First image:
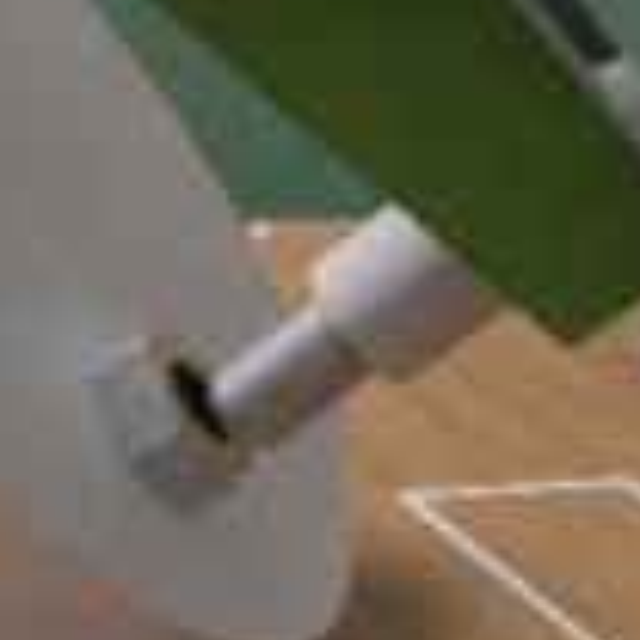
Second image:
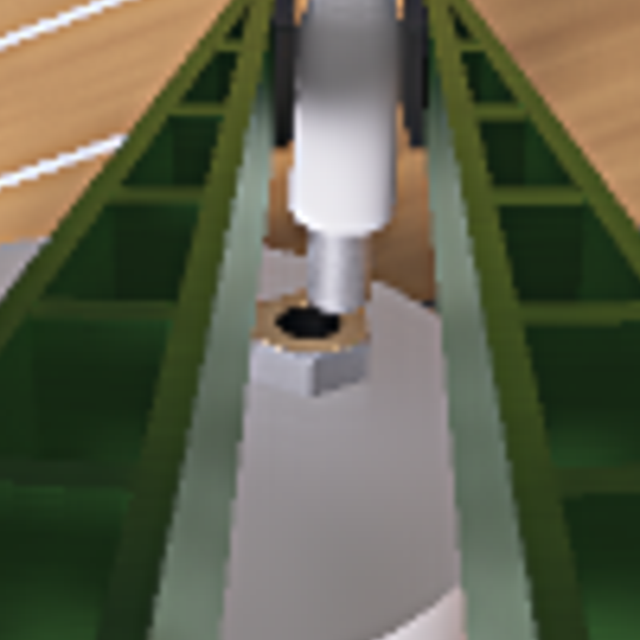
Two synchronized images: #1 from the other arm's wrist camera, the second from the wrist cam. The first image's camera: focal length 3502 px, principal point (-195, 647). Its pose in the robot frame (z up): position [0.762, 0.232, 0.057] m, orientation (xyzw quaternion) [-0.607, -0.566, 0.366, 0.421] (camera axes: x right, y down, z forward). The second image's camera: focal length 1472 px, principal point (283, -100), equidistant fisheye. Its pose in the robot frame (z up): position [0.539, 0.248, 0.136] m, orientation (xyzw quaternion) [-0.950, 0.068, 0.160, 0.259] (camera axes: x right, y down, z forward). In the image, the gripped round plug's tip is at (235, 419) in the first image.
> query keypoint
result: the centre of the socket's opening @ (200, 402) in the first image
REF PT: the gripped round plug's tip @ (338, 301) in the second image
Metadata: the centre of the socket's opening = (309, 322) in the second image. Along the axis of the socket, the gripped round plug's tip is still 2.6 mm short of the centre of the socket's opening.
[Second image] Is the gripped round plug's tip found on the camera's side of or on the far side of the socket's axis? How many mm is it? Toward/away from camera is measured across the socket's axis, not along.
far side, 1 mm

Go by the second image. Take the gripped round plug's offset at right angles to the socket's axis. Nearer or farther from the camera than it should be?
farther

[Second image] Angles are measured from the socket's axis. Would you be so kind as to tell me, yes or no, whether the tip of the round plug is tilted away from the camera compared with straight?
Yes

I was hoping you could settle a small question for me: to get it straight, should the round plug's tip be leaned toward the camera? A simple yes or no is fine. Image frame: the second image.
Yes
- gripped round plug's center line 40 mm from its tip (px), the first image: (613, 132)
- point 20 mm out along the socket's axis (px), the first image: (391, 276)
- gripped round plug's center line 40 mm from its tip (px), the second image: (352, 10)
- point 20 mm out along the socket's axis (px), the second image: (315, 180)
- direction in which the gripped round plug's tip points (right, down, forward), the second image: [-0.02, 0.94, 0.33]
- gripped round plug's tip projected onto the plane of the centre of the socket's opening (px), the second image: (337, 319)
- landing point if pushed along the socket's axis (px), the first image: (211, 435)
